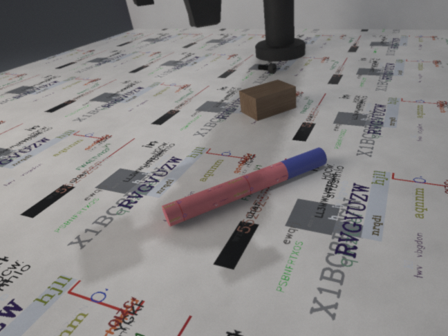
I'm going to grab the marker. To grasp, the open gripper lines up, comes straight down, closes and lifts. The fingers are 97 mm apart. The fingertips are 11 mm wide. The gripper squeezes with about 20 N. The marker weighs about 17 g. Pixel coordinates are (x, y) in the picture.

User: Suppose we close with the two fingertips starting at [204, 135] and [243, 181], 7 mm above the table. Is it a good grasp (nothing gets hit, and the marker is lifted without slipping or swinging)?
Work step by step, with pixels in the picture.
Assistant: Way in: a finger hits the marker at [250, 173].
Answer: No.
